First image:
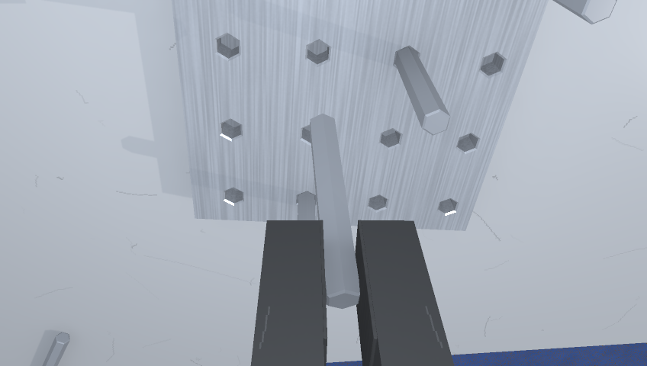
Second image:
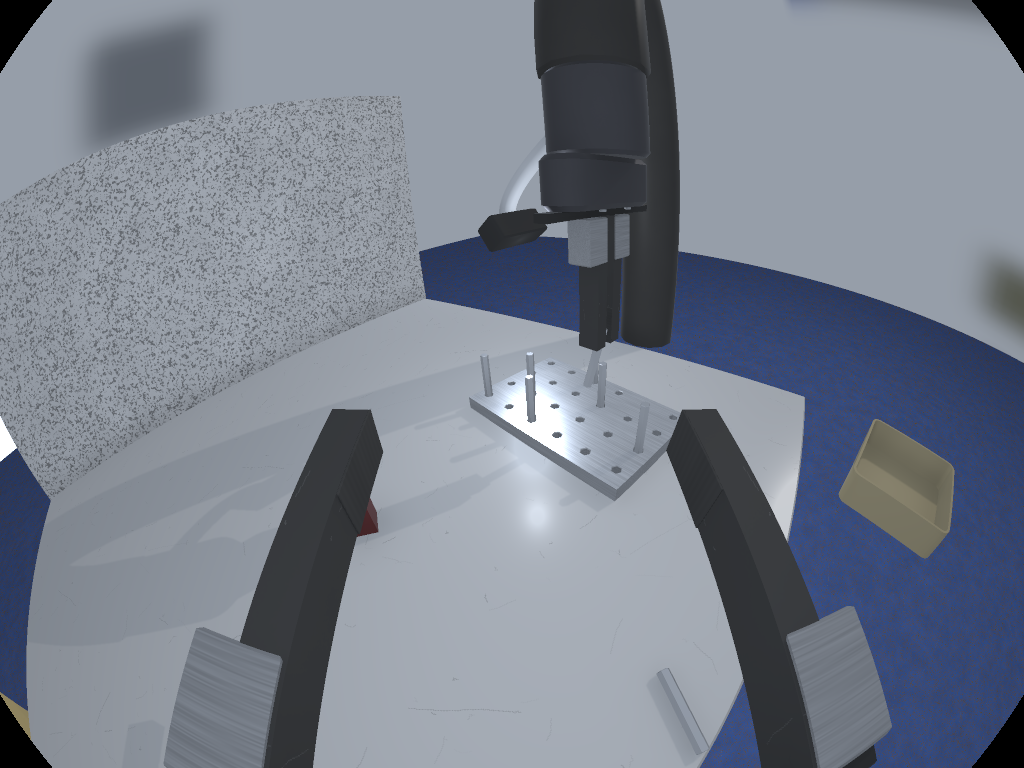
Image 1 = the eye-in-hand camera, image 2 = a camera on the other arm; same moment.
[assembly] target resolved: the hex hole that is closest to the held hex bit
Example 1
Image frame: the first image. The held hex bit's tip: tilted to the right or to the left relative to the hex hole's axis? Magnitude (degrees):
left, 2 degrees

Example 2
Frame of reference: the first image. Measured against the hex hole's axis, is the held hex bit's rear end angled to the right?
yes
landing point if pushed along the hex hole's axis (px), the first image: [319, 70]
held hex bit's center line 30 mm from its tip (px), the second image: [595, 356]

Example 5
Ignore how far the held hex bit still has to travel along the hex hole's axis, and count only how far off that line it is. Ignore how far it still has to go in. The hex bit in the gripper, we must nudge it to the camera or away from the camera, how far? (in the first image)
To the camera, 6.2 mm.

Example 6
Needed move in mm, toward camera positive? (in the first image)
6.2 mm
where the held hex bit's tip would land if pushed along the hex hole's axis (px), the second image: [585, 421]
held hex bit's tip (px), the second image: [587, 385]
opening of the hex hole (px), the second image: [580, 419]

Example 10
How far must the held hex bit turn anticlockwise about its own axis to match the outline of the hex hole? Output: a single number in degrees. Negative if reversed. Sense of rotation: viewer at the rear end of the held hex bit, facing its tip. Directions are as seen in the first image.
-4
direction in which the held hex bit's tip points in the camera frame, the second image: [-0.11, 0.79, 0.60]
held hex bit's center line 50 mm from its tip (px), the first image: [340, 275]
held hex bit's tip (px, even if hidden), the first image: [321, 123]

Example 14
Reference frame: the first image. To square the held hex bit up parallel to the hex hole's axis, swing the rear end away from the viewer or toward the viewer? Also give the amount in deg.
toward, 12 degrees

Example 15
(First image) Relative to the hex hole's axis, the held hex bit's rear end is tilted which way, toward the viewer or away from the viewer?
away
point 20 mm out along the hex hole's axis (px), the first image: [319, 76]
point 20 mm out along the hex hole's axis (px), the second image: [580, 401]
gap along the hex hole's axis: 38.7 mm
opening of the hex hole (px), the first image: [318, 53]
